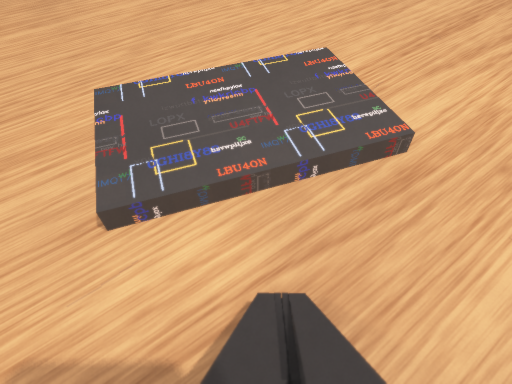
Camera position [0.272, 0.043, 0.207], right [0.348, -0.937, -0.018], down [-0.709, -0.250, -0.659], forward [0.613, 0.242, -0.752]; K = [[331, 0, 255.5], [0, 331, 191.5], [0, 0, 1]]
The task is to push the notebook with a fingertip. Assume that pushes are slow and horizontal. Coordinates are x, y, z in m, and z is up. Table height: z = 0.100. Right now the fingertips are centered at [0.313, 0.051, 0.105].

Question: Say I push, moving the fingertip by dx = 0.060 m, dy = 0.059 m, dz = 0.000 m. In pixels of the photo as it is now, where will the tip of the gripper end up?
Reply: [198, 146]

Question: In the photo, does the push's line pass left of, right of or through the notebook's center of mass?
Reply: Left of it

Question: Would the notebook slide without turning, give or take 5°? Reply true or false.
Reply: false

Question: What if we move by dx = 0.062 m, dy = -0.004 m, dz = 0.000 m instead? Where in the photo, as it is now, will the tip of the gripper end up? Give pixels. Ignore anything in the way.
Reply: [335, 175]
